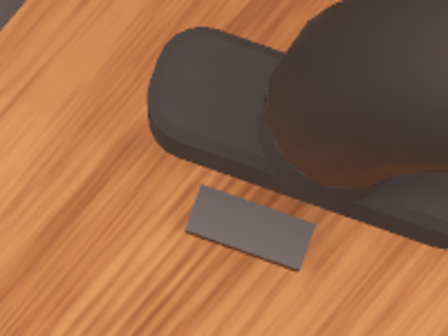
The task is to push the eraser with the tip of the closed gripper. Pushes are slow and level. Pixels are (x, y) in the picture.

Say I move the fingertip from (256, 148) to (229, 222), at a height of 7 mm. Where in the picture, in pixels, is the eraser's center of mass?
(249, 228)

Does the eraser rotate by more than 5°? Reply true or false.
true
